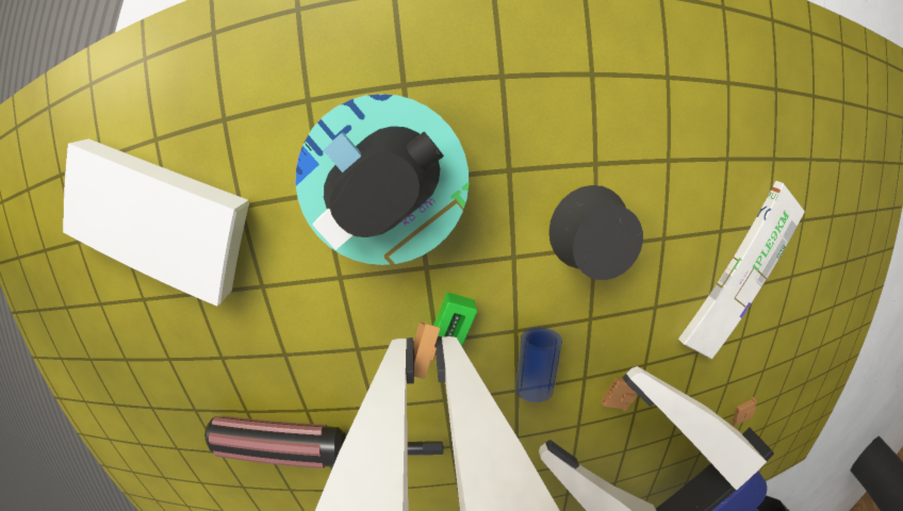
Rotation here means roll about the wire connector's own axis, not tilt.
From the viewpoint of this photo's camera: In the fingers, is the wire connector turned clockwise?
Yes
